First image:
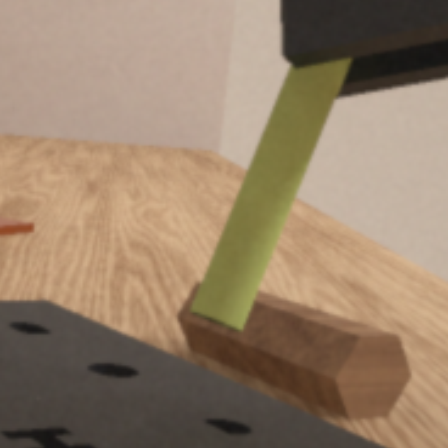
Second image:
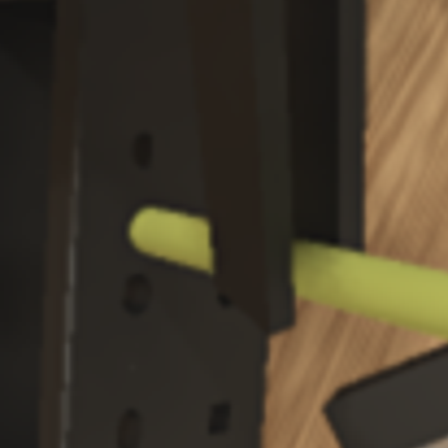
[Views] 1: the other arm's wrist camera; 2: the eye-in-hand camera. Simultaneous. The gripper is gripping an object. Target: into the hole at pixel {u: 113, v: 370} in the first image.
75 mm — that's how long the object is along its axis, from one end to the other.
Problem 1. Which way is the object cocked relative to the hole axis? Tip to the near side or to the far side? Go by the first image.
Near side

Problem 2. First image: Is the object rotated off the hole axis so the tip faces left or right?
Left

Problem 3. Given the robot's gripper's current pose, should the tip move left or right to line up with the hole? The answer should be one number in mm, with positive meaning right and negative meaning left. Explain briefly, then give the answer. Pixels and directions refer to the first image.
Tip at (215, 321), hole at (113, 370)
Gap along the axis ≈ 8.8 mm
Pushed straight in, it lands at (207, 391)
Its miss has a component of 95.5 px right
Scale that way ≈ 8.22 px/mm
Offset = 95.5 / 8.22 = 11.6 mm
Answer: -11.6

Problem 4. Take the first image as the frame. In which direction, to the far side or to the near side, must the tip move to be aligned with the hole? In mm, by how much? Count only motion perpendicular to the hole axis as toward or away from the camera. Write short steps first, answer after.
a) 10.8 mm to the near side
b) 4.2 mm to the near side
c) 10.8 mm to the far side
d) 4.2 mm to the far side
The first image: tip at (215, 321), hole at (113, 370)
The second image: tip at (151, 231), hole at (136, 294)
Let g be the gap along the axis, d the offset away from the first image's camera, and s the offset to the right in the first image
s ≈ 11.6 mm
In the first image it looks 7.3 mm out along the axis: 0.97 g + 0.25 d - 0.01 s = 7.3
In the second image it looks -9.5 mm across the axis (down is positive): 0.86 d - 0.51 s = -9.5
Solving: g = 8.7 mm, d = -4.2 mm
Answer: d

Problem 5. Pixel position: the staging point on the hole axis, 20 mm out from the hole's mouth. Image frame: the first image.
(128, 216)

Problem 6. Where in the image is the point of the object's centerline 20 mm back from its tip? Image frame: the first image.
(276, 170)

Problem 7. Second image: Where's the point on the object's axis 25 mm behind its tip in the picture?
(231, 251)

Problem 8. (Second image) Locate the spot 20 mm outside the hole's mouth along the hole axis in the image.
(234, 308)

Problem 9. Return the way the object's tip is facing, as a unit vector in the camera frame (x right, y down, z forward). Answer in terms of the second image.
[-0.54, -0.22, 0.81]

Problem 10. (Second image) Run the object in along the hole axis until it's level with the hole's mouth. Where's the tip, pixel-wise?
(109, 226)
